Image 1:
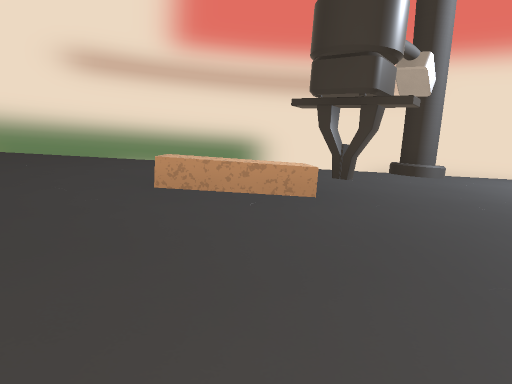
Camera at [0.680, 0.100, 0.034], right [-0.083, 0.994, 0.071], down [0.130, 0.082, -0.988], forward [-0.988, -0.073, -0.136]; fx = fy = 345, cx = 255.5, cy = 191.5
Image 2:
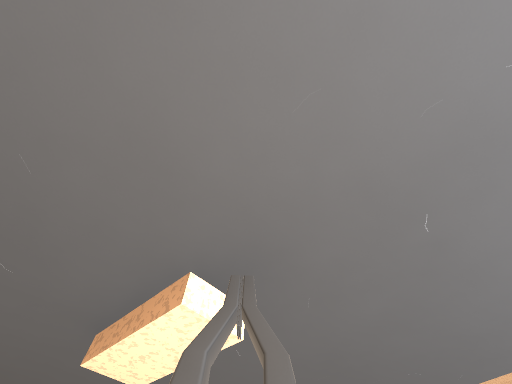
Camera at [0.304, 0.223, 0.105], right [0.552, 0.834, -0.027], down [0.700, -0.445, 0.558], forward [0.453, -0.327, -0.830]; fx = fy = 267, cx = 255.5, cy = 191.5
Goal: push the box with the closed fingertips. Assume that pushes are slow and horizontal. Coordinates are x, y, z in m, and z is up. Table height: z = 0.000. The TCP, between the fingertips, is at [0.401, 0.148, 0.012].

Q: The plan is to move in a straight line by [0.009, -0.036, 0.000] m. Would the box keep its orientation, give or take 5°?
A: Yes
